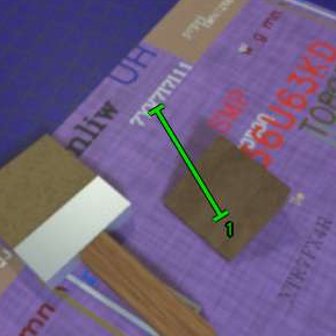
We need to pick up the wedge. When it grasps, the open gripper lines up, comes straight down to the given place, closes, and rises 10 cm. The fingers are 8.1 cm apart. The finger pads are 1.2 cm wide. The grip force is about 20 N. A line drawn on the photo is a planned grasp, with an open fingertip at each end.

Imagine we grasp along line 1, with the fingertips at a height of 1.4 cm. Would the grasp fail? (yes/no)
yes
